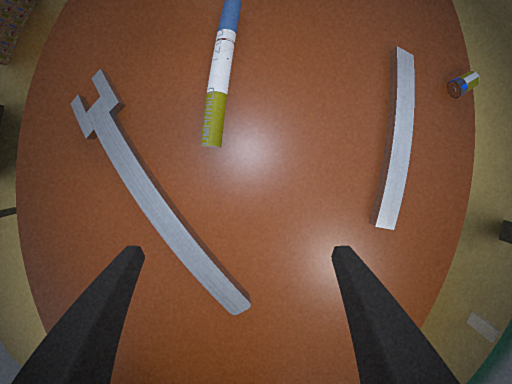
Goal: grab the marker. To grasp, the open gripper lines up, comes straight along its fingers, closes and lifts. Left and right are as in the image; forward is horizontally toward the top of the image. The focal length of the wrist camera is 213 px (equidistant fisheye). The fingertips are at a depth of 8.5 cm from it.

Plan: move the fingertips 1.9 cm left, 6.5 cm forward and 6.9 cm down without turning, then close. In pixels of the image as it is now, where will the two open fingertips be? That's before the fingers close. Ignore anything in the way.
[162, 131] and [275, 126]

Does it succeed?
No

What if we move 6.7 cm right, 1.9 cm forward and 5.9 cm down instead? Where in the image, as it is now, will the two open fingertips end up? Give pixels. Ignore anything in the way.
[279, 194] and [385, 192]

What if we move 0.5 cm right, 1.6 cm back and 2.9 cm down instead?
[177, 259] and [321, 257]

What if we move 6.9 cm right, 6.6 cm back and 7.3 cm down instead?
[276, 292] and [365, 282]

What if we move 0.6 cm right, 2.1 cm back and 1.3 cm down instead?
[170, 279] and [330, 278]

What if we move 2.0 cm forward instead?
[138, 207] and [337, 205]

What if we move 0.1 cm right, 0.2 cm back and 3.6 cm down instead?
[172, 233] and [312, 232]

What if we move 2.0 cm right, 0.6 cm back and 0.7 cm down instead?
[188, 260] and [362, 254]
